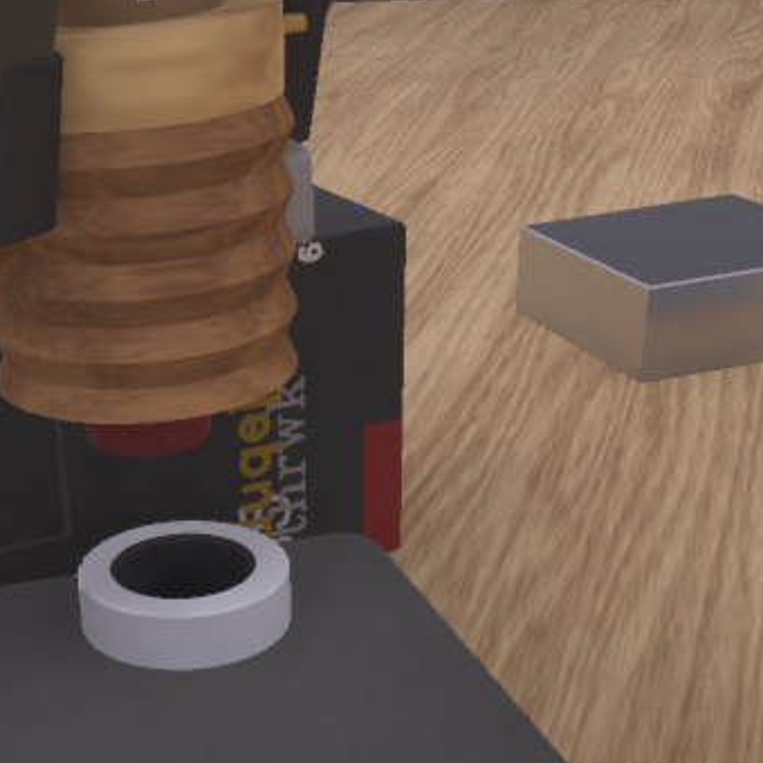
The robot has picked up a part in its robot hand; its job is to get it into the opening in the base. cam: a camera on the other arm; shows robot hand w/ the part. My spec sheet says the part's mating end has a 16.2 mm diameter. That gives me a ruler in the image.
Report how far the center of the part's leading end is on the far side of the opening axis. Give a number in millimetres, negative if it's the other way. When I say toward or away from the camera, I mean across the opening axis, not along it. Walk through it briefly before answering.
Tip at (149, 433), opening at (182, 564)
Gap along the axis ≈ 21.4 mm
Pushed straight in, it lands at (158, 579)
Its miss has a component of 13.1 px toward the camera
Scale that way ≈ 3.3 px/mm
Offset = 13.1 / 3.3 = 4.0 mm
=> -4.0
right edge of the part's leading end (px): (208, 429)
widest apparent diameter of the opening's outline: 133 px
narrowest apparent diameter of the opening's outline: 60 px
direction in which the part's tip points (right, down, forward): [0.09, 0.88, 0.46]
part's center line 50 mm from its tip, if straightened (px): (124, 30)
